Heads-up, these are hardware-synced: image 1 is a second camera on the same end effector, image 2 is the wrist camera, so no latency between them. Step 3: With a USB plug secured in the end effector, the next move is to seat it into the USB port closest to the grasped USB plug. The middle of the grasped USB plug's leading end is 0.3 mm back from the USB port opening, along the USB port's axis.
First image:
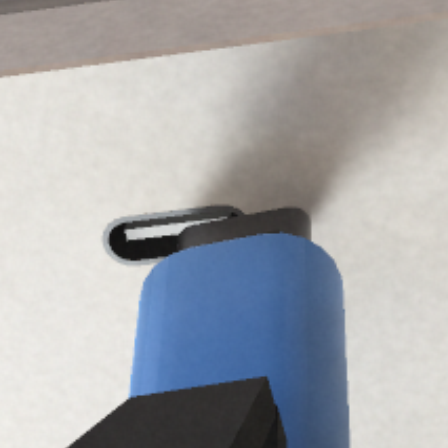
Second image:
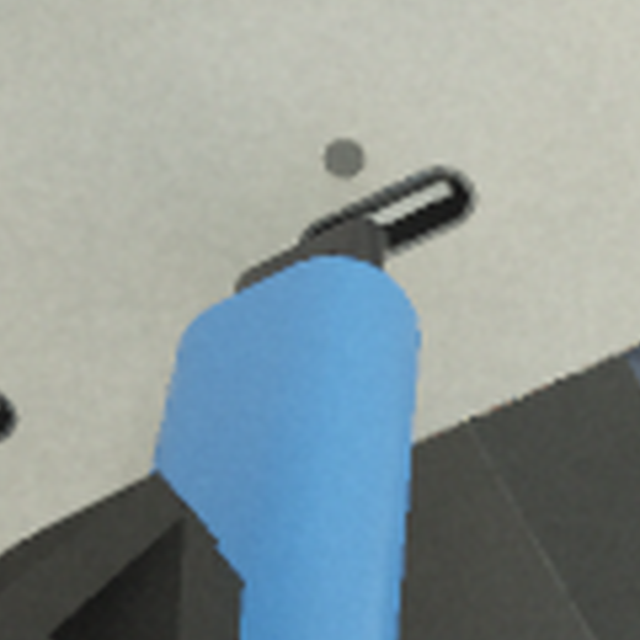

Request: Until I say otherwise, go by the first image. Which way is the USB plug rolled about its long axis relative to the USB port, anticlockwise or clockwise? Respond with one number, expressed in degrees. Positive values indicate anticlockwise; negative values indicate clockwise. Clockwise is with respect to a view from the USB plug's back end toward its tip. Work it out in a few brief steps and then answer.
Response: Across its tip, its midline runs from (179,243) to (310,218)
Matched to the USB port, that would run from (178,240) to (310,221)
So it's rolled about 2° anticlockwise
=> 2
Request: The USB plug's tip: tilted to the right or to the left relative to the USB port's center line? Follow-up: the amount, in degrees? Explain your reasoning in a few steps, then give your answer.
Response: Tip at (244,231)
10 mm back along its center line: (241,321)
If it were straight, that would be at (232,322)
The difference has a component of 8.2 px to the right
At about 17.61 px/mm, that's 8.2 / 17.61 = 0.5 mm
Its back end leans asin(0.5 / 10) = 3° that way, so its tip points to the left
=> Left, 3°
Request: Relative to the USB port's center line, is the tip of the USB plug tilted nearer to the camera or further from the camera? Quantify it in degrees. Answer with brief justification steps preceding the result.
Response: If it were straight, the USB plug would be seen about 31° from end-on
It's seen about 31° from end-on
Its back end leans 31 - 31 = 0°
=> 0°
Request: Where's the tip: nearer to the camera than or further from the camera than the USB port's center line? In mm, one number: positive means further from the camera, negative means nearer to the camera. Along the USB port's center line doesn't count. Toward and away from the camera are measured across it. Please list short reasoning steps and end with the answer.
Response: The first image: tip at (244,231), USB port at (177,235)
The second image: tip at (310,261), USB port at (387,223)
Let g be the gap along the axis, d the offset away from the first image's camera, and s the offset to the right in the first image
s ≈ 4.0 mm
In the first image it looks -1.0 mm out along the axis: 0.53 g + 0.85 d - 0.03 s = -1.0
In the second image it looks 1.9 mm out along the axis: 0.5 g - 0.85 d + 0.17 s = 1.9
Solving: g = 0.3 mm, d = -1.2 mm
=> -1.2
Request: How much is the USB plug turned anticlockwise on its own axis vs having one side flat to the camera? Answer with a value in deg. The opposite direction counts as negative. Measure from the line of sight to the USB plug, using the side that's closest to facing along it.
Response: 15
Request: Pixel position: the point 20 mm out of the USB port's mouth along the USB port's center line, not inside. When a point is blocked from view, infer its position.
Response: (142,431)
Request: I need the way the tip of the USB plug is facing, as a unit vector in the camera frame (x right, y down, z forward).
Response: [-0.05, -0.58, 0.81]
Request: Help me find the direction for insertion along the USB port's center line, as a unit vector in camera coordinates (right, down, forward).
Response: [0.00, -0.58, 0.81]
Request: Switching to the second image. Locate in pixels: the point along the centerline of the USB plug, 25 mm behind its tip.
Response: (260,588)
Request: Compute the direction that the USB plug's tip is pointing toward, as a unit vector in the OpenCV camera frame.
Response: [0.04, -0.60, 0.80]
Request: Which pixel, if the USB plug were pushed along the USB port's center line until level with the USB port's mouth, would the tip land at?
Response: (311,257)
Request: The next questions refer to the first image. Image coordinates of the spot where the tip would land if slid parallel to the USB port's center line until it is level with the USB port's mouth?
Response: (244,228)
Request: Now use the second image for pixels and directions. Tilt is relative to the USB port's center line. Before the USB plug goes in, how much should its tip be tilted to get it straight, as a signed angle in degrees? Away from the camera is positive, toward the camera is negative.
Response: +2°
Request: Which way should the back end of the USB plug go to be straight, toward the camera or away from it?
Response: Toward the camera, by 2°.
